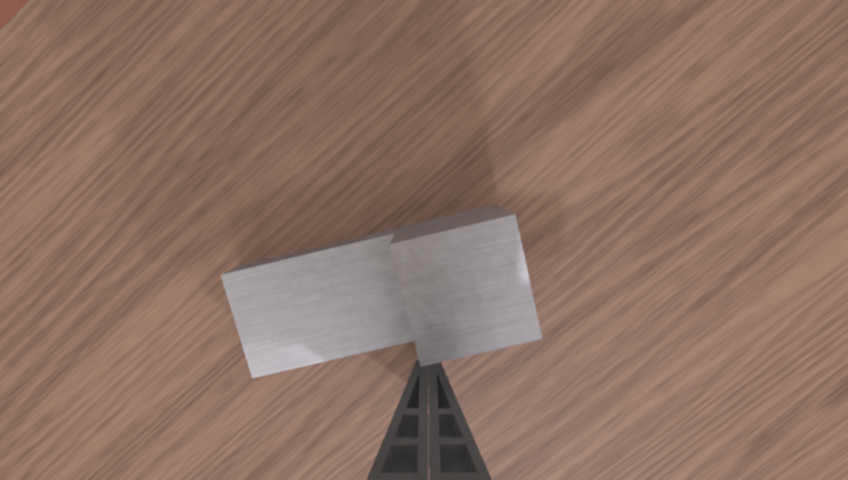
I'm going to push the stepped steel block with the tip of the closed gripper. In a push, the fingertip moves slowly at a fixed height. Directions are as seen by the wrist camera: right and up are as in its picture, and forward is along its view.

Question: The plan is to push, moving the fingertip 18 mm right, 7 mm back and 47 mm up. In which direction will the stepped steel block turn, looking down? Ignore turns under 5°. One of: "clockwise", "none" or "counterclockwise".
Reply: counterclockwise

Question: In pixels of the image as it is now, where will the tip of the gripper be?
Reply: (480, 251)

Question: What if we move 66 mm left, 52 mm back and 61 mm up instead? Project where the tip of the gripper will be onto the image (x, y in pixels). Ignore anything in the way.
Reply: (175, 201)

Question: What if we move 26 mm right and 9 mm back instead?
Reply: (504, 388)
